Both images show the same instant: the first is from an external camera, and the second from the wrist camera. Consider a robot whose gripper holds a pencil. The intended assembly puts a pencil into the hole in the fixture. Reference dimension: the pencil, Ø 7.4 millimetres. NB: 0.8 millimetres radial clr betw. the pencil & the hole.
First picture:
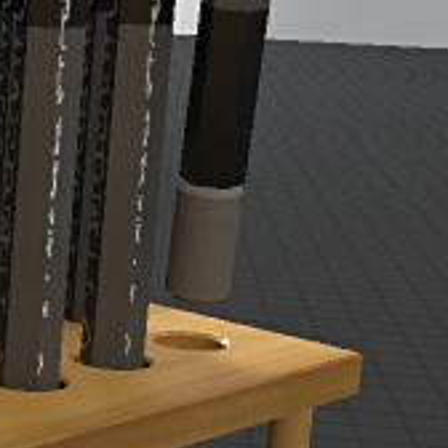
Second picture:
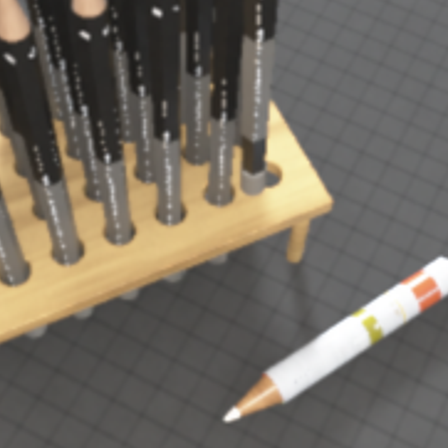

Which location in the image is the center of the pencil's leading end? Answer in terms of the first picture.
(195, 297)
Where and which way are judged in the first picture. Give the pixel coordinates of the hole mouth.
(189, 340)
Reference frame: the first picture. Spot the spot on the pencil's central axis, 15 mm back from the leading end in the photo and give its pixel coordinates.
(212, 173)
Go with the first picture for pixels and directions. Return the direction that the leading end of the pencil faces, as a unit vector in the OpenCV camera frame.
[-0.04, 0.92, 0.39]
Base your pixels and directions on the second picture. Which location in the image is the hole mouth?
(267, 174)
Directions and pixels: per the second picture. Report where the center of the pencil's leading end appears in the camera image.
(252, 185)
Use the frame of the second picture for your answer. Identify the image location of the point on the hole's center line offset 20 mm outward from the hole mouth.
(272, 134)
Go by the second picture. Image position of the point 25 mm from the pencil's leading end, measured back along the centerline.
(254, 145)
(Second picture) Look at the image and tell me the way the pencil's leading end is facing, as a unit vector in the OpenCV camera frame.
[-0.01, 0.36, 0.93]
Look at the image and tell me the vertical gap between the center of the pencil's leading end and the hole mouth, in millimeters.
7.6
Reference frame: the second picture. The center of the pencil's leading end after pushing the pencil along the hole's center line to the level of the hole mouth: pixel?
(251, 199)
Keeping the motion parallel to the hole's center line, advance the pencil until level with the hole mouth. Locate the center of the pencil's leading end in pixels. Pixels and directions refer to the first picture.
(189, 360)
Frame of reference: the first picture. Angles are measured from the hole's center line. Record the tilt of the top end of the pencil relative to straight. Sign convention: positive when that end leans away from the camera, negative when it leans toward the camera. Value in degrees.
-8°
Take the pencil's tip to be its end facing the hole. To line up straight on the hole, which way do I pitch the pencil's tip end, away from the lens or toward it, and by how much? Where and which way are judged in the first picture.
Toward the lens, 8°
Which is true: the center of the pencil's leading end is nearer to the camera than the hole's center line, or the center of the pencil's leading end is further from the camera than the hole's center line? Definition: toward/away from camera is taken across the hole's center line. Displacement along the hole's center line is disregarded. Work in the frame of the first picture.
Nearer
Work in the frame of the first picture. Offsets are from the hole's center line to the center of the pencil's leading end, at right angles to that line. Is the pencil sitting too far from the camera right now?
No
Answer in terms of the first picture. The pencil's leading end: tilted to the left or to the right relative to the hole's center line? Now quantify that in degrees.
2° left
